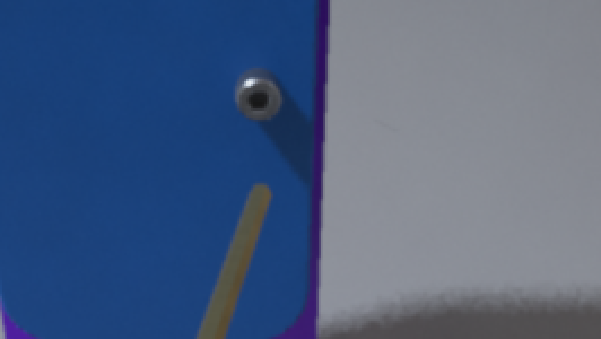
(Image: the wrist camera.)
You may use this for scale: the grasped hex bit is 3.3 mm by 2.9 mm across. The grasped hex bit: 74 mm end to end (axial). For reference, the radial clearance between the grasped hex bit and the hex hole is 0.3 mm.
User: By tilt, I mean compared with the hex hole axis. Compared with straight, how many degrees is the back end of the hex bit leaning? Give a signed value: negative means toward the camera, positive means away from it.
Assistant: -5°
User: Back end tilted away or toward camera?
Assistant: toward
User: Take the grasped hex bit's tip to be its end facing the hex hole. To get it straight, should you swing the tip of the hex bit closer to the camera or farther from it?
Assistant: closer
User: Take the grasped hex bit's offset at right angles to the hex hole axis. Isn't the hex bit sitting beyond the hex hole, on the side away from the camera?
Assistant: Yes
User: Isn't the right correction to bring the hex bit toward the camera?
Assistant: Yes
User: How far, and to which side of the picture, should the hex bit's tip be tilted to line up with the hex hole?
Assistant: 8° to the left
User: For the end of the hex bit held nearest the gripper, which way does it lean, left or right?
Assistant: left
